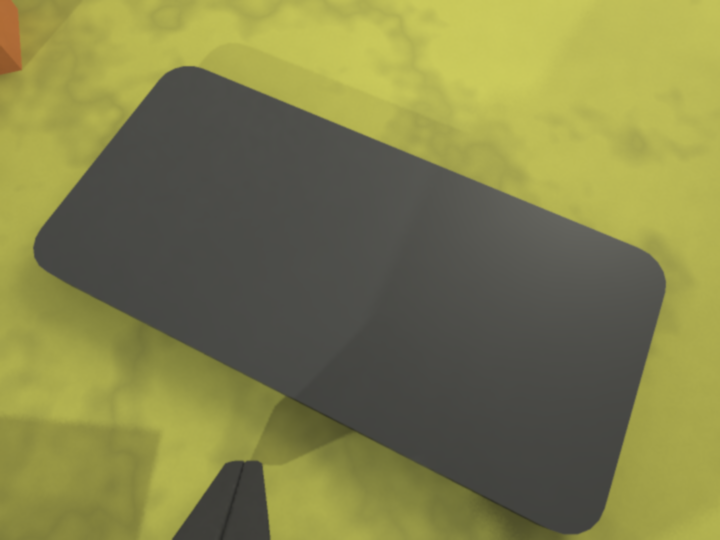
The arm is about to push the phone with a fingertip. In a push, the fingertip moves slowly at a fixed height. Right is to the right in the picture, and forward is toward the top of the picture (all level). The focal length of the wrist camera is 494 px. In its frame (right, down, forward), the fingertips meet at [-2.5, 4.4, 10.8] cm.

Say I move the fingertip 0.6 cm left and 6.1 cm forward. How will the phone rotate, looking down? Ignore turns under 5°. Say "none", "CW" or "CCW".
CW

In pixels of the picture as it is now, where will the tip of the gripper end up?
[242, 219]

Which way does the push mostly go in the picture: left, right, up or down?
up

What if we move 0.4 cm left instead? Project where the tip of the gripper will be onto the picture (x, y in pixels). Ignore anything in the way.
[227, 471]

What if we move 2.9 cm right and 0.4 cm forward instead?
[380, 449]
